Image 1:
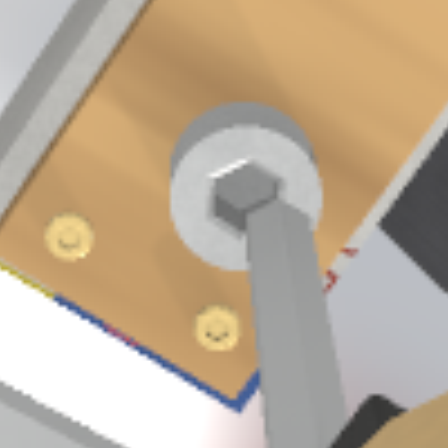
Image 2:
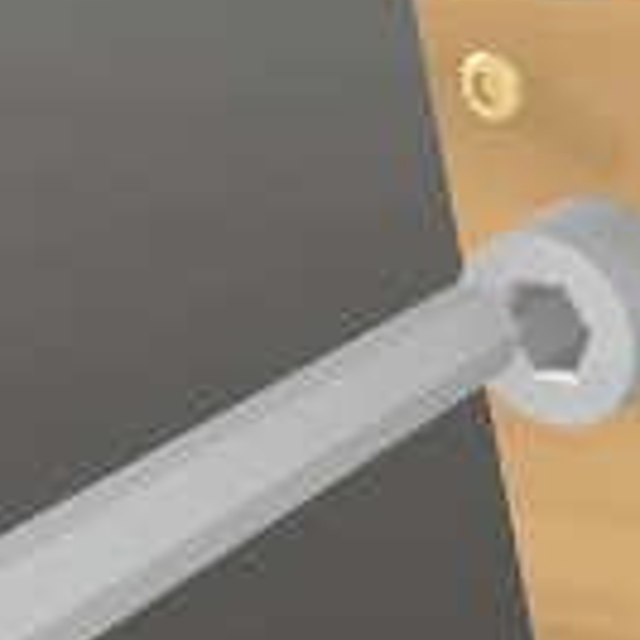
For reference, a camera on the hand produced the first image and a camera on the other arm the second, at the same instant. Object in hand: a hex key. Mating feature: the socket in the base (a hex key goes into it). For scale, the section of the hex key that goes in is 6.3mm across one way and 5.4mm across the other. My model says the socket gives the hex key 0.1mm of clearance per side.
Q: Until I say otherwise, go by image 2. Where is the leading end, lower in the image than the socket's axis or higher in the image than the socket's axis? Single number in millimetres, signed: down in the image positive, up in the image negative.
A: -2
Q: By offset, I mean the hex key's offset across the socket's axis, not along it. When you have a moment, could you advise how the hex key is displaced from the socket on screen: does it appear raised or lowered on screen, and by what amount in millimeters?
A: Raised, 2 mm
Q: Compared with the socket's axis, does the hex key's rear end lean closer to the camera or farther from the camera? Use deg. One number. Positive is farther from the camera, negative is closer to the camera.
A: 0
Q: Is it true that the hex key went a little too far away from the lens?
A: Yes
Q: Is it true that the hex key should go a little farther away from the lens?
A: No
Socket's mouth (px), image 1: (245, 199)
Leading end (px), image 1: (277, 231)
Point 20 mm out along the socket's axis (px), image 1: (253, 272)
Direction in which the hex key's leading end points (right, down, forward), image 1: [-0.02, -0.35, 0.94]
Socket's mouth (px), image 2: (544, 332)
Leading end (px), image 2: (483, 325)
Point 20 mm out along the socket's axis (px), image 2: (359, 449)
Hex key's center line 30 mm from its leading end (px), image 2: (167, 515)
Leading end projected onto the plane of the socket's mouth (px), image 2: (495, 318)
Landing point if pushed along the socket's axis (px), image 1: (277, 226)
